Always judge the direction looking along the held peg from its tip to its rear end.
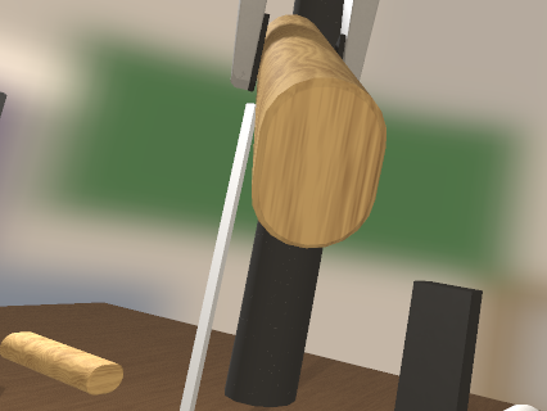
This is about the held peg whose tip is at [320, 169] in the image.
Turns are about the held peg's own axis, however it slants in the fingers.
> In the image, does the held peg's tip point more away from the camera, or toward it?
Toward
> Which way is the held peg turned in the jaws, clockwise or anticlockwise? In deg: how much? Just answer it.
4.8 degrees anticlockwise
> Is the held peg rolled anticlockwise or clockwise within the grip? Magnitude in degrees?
4.8 degrees anticlockwise
